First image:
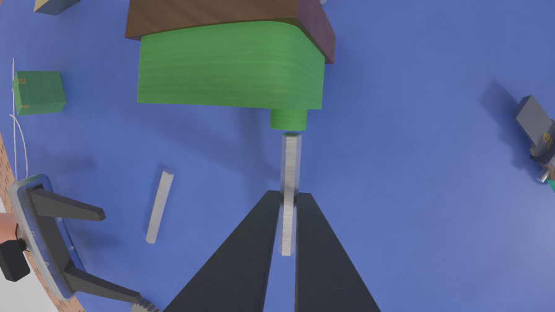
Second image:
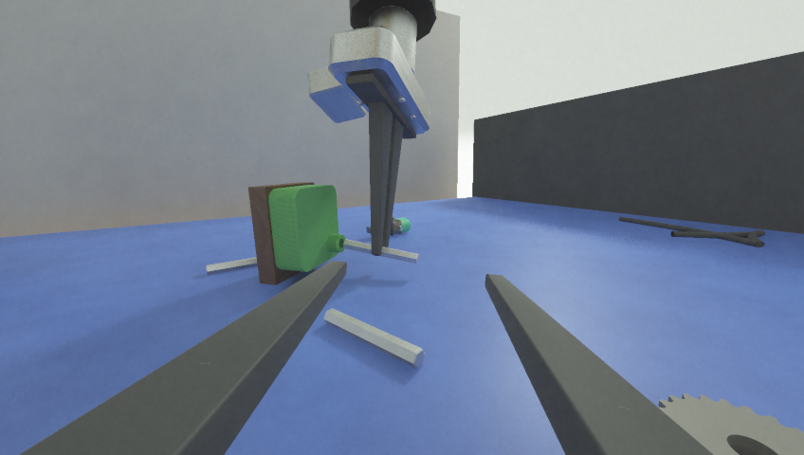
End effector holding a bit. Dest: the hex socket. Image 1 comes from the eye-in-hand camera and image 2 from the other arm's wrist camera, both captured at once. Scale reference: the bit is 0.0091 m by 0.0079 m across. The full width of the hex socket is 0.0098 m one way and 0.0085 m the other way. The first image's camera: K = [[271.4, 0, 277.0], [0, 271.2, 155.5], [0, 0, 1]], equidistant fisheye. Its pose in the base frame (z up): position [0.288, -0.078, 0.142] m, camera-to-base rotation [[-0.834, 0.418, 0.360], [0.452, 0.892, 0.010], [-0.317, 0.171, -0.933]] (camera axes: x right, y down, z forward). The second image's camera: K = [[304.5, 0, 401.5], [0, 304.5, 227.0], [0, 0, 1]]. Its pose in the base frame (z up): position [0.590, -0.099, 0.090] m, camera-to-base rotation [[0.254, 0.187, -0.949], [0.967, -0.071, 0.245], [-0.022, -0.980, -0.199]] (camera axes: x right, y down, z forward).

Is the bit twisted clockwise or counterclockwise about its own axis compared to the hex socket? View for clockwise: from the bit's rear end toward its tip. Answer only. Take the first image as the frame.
clockwise

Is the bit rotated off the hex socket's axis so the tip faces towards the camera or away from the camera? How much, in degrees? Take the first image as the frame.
towards, 8°

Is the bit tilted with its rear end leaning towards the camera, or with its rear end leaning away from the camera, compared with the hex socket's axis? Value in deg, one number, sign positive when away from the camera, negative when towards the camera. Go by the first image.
8

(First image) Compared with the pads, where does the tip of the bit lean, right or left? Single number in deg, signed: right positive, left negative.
-2

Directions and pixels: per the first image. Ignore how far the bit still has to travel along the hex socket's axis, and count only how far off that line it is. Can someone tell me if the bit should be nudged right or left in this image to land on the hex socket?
It should be nudged left.

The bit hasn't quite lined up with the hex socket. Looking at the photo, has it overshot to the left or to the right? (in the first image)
It has overshot to the right.

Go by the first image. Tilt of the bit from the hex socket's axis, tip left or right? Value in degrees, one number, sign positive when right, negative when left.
-2

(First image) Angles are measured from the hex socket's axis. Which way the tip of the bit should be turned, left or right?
It should be turned to the right.
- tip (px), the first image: [291, 133]
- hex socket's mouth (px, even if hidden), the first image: [287, 128]
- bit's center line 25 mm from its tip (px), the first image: [289, 183]
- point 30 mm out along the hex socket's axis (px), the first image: [283, 191]
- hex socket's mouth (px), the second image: [341, 243]
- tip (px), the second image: [345, 243]
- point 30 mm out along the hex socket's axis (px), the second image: [372, 245]
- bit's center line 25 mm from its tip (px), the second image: [370, 249]
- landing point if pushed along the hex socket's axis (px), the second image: [342, 243]
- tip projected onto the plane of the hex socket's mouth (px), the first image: [292, 128]

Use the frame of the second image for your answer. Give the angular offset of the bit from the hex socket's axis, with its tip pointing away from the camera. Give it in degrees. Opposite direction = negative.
-2
